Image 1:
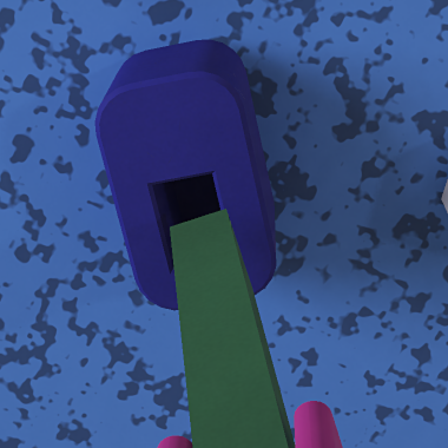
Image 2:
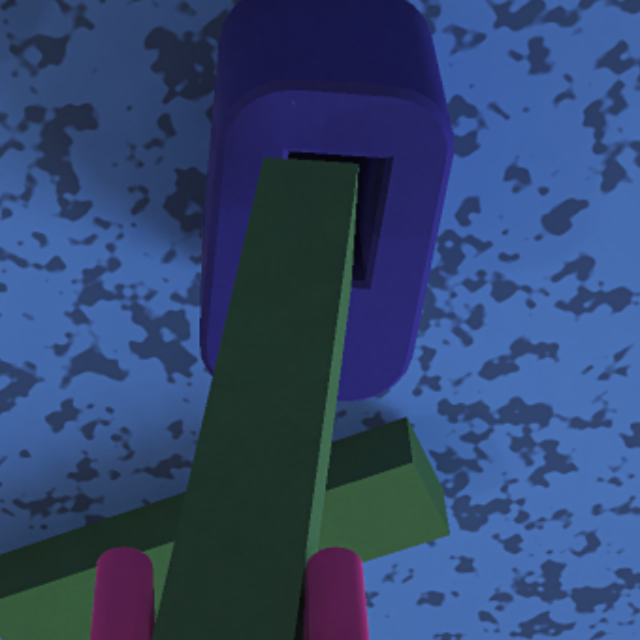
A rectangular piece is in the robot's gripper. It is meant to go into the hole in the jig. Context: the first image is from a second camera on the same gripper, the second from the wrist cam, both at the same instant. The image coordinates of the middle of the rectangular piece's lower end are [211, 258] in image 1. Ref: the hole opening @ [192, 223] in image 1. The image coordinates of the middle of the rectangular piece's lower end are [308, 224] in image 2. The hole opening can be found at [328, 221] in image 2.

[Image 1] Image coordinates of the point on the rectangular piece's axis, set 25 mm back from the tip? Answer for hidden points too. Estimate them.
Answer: [224, 325]

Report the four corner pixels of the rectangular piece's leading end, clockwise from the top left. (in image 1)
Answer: [169, 227], [226, 208], [252, 288], [197, 306]

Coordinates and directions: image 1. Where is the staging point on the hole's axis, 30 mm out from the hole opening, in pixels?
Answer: [179, 301]

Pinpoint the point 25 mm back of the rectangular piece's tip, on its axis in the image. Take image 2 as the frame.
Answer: [285, 354]

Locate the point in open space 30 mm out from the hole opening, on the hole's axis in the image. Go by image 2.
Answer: [342, 377]

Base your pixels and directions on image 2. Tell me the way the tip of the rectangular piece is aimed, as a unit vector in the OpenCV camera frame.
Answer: [0.13, -0.62, 0.77]

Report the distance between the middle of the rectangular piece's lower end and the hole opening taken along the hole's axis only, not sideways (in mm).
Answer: 7.6

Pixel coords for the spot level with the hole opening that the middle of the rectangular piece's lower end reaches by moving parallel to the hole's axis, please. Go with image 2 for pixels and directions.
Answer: [305, 189]

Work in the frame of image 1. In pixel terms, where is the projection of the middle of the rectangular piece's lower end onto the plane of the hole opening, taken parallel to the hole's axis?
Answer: [213, 240]

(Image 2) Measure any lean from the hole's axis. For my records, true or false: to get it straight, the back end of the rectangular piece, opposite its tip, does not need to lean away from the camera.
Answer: False

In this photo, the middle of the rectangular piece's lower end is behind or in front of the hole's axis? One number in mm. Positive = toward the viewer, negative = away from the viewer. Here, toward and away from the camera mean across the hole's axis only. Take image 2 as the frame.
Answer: 4.7

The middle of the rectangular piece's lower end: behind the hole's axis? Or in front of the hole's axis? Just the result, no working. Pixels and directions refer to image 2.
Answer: In front

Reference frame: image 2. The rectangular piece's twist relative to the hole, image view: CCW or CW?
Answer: CCW

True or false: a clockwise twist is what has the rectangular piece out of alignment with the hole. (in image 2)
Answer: False

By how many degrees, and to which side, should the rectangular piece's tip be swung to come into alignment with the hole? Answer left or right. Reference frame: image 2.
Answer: 7 degrees, left

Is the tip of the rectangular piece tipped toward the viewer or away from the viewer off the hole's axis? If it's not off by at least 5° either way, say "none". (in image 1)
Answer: none

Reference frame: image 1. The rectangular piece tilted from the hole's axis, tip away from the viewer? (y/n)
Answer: Yes
